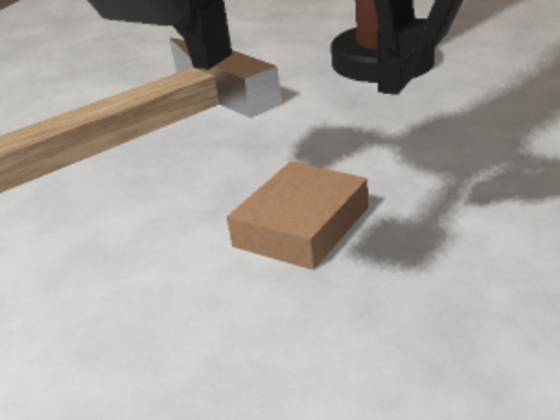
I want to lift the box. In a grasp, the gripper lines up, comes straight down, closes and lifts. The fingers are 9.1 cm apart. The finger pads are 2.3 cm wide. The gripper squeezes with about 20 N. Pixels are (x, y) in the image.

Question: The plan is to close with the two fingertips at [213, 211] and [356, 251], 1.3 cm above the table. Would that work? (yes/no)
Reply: yes
